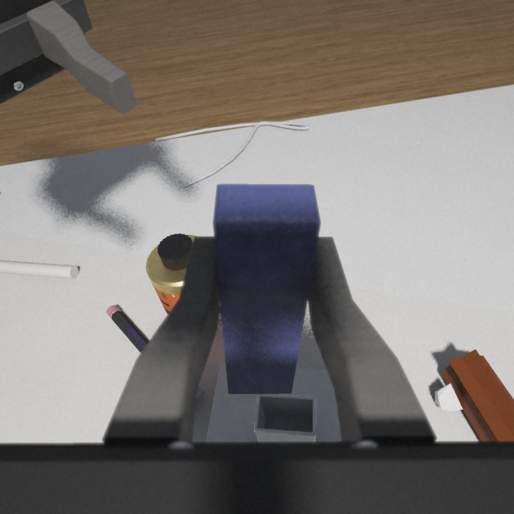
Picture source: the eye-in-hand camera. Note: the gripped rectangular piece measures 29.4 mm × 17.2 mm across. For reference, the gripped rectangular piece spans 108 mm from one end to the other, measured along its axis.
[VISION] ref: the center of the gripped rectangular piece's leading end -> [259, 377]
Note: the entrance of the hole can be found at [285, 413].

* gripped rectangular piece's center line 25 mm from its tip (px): [260, 350]
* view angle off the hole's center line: 20°
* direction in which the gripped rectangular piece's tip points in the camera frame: [-0.01, 0.69, 0.72]
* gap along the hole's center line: 38.7 mm
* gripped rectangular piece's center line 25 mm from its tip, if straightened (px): [254, 352]
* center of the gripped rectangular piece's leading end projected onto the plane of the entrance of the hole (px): [266, 407]
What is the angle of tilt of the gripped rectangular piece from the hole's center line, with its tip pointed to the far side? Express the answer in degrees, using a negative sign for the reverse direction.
-1
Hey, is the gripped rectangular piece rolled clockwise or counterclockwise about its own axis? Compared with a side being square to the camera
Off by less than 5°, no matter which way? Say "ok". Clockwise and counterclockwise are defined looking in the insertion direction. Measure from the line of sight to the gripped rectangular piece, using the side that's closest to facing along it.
ok
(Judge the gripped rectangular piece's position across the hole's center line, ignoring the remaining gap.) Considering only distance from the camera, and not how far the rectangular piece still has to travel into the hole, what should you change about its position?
Move it closer to the camera
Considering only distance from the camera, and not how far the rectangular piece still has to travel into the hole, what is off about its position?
It is too far from the camera
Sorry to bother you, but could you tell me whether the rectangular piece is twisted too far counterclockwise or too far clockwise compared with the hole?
Counterclockwise
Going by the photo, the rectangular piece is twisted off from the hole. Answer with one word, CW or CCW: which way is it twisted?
CCW
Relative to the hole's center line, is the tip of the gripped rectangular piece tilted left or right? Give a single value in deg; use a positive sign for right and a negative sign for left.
-7
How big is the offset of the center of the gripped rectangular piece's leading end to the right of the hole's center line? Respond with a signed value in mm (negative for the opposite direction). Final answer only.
-9.9
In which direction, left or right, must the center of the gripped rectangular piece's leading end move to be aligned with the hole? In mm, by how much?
9.9 mm right
